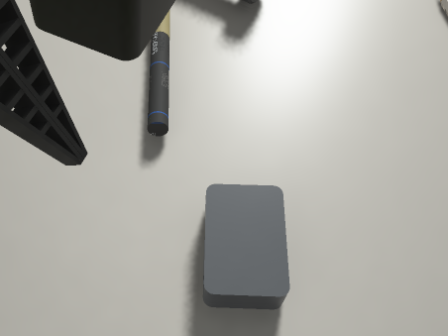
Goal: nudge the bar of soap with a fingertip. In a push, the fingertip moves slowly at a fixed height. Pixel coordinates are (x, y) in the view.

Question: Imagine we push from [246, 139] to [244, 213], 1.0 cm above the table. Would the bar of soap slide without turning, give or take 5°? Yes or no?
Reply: Yes
